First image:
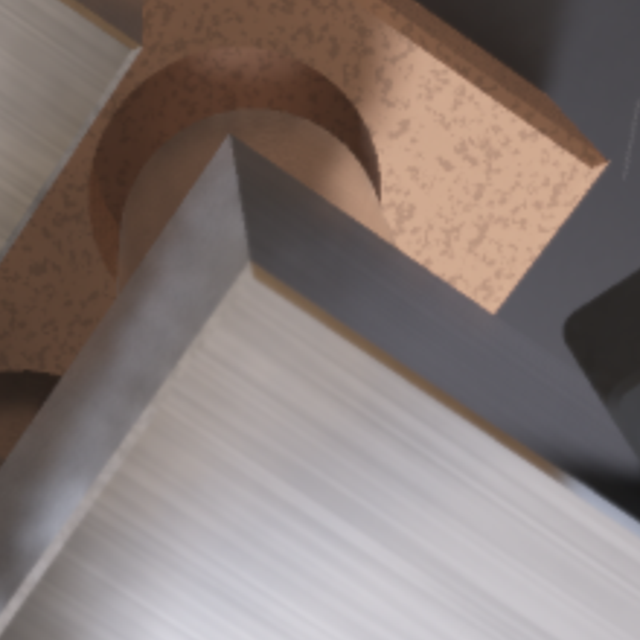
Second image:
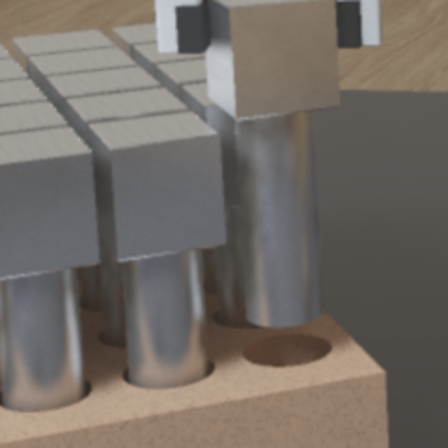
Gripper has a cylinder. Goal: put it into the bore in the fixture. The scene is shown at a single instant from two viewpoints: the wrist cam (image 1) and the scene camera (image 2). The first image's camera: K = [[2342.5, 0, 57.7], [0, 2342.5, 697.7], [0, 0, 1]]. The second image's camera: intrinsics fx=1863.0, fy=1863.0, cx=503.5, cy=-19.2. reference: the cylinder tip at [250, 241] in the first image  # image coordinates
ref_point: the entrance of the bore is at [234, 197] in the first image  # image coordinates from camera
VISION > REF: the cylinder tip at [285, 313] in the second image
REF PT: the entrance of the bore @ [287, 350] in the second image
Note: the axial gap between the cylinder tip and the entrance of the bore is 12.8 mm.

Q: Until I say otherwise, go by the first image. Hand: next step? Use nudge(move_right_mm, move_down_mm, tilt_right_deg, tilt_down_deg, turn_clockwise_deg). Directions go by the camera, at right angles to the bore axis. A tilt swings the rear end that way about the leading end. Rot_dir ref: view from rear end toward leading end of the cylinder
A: nudge(-1.1, -1.4, 0, 0, 0)
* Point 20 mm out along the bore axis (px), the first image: [242, 244]
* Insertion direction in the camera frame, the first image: [0.03, -0.41, 0.91]
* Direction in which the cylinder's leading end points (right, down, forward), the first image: [0.04, -0.41, 0.91]
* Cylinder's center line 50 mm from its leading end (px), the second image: [276, 158]
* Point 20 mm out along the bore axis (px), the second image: [284, 289]
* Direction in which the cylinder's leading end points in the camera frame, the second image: [0.03, 0.98, 0.17]
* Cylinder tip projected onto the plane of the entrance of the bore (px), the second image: [287, 352]
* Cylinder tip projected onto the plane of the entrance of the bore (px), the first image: [245, 211]
